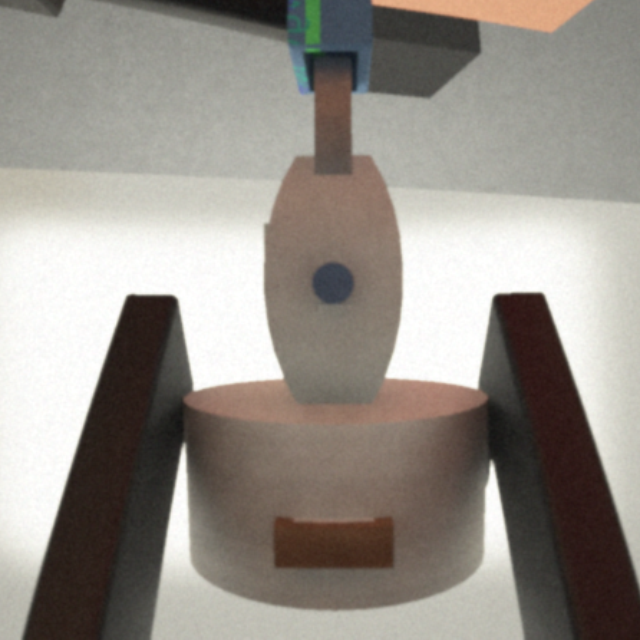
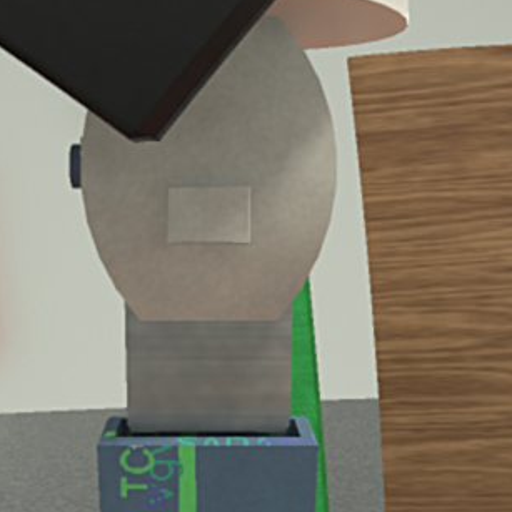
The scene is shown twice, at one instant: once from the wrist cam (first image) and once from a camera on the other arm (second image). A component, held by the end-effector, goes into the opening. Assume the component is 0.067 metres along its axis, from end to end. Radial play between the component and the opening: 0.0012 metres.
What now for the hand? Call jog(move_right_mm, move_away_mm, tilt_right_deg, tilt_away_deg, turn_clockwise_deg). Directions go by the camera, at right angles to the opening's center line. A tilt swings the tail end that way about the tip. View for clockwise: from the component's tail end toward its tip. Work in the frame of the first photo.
jog(-0.2, -0.1, 0, 0, 0)

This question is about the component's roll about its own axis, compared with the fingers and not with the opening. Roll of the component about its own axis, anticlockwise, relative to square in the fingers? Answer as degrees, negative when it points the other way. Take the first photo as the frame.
+1
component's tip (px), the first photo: [333, 74]
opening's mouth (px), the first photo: [332, 73]
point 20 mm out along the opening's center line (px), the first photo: [332, 214]
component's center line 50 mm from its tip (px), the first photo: [335, 434]
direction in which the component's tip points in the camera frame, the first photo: [-0.01, -1.00, 0.08]
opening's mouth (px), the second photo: [207, 427]
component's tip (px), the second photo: [208, 426]
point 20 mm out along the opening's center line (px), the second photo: [207, 249]
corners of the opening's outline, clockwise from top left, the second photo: [120, 419], [294, 419], [301, 437], [114, 437]
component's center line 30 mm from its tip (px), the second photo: [208, 156]
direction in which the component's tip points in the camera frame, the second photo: [0.00, 0.95, 0.32]
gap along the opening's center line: 0.2 mm
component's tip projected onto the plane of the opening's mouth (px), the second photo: [208, 427]
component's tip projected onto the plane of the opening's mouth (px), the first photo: [333, 73]

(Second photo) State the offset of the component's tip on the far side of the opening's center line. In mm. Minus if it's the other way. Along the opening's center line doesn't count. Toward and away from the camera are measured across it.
+0.2
